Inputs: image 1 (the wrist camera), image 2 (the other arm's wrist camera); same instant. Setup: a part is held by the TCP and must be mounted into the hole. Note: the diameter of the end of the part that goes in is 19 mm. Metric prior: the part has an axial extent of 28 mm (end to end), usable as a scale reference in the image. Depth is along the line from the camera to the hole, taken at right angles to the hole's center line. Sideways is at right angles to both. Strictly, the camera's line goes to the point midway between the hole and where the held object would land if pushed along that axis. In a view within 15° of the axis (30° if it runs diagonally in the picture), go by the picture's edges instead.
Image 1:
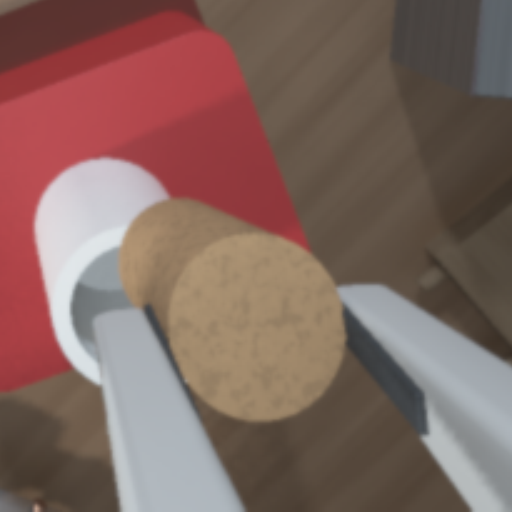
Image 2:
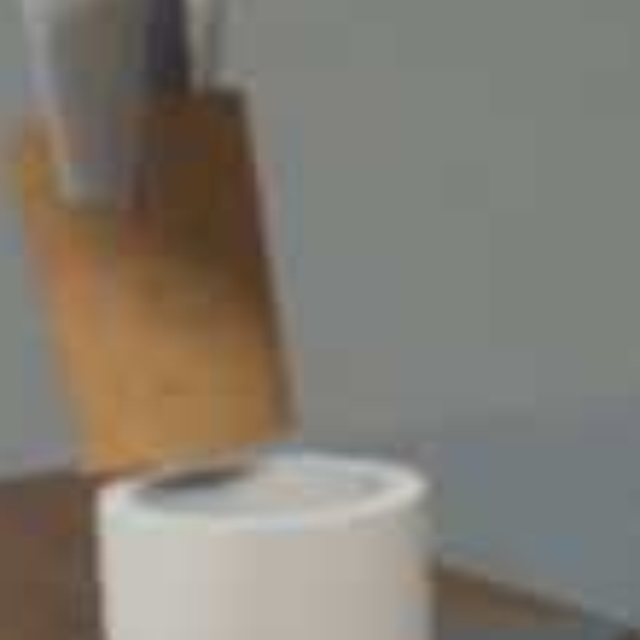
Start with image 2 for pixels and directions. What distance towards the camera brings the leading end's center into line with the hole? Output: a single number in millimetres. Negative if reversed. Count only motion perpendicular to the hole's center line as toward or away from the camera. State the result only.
7.7
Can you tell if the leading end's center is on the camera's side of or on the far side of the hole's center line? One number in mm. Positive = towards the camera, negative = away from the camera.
-7.7
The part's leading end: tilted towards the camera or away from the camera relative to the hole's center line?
towards
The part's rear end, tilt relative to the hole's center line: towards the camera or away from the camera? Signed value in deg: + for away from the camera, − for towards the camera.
7.1
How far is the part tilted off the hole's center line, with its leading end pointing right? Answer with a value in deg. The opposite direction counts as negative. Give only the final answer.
7.9
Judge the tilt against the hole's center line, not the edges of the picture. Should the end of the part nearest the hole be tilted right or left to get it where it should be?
left
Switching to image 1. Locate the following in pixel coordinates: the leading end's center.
(180, 263)
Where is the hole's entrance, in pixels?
(139, 310)
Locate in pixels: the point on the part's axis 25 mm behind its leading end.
(248, 318)
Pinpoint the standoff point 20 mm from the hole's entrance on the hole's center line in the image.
(171, 388)
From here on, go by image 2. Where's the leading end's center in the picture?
(186, 451)
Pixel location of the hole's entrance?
(260, 489)
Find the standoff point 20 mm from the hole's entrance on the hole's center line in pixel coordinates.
(247, 229)
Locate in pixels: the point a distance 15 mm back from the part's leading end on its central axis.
(151, 268)
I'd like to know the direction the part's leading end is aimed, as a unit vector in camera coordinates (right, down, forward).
[0.19, 0.98, 0.00]
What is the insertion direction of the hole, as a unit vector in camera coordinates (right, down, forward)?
[0.06, 0.99, 0.13]
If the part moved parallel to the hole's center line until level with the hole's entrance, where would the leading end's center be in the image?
(187, 473)
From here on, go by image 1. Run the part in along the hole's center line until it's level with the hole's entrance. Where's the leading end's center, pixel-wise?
(177, 257)
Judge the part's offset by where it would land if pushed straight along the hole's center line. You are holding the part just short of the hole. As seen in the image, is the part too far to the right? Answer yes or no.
Yes
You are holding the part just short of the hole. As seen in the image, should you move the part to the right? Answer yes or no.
No
